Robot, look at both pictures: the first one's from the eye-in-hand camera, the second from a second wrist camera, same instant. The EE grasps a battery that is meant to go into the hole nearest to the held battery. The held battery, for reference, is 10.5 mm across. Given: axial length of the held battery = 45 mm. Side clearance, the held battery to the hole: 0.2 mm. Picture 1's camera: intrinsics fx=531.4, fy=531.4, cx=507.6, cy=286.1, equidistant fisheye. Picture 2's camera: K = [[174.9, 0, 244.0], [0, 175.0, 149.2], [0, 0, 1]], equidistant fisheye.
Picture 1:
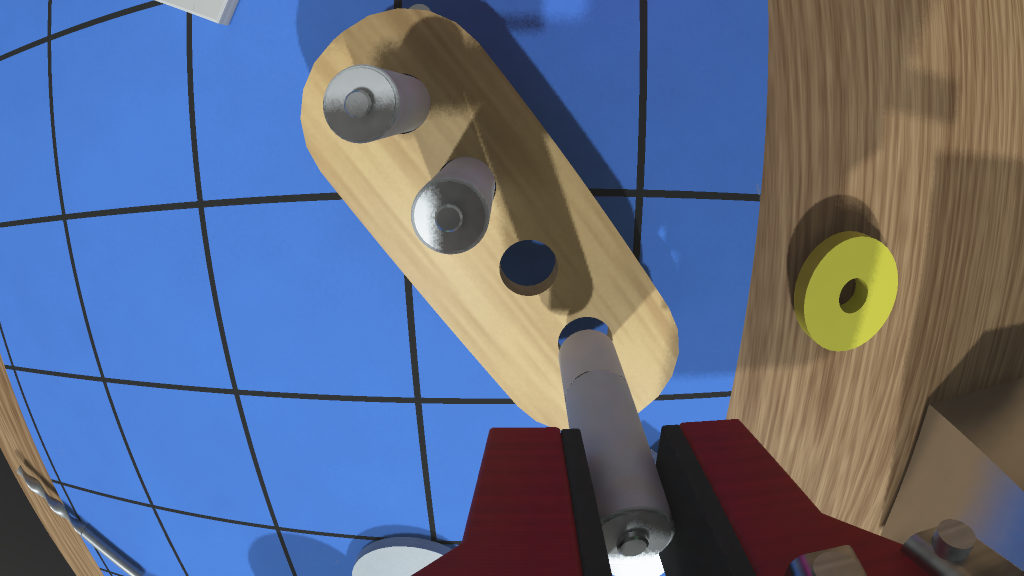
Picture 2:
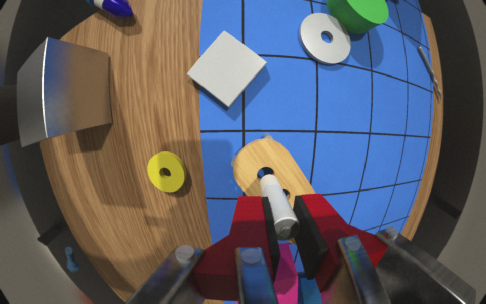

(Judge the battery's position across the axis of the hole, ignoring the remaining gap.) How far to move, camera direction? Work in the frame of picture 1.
2 mm away from the camera.

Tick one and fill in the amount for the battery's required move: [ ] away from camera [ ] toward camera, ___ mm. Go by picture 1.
Away from camera, 2 mm

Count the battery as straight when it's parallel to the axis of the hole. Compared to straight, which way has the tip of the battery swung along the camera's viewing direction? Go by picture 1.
Toward the camera

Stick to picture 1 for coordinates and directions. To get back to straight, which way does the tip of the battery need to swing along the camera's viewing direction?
Away from the camera

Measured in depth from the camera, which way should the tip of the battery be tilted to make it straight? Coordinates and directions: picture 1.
Away from the camera
